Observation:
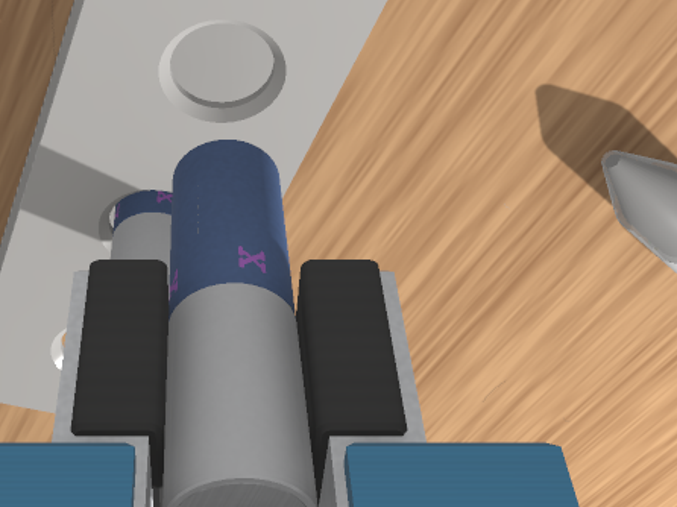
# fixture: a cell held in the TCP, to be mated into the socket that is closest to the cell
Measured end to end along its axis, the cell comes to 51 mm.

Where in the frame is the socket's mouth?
(222, 73)
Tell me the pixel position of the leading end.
(225, 180)
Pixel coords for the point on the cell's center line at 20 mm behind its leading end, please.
(230, 288)
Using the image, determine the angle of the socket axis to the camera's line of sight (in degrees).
36
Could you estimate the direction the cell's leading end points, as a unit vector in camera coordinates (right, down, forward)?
[-0.01, -0.55, 0.83]
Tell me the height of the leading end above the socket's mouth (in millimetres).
24.3
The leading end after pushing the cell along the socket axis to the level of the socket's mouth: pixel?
(222, 73)
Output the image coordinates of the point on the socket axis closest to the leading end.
(225, 180)
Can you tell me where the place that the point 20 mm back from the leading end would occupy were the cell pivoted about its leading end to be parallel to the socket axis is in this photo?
(229, 296)
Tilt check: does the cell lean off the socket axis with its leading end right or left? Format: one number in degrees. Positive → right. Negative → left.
0
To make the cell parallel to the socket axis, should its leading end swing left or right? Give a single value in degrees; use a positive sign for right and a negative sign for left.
0
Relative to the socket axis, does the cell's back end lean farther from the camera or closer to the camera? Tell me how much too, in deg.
4° closer
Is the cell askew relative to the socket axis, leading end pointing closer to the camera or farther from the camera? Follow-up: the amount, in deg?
4° farther
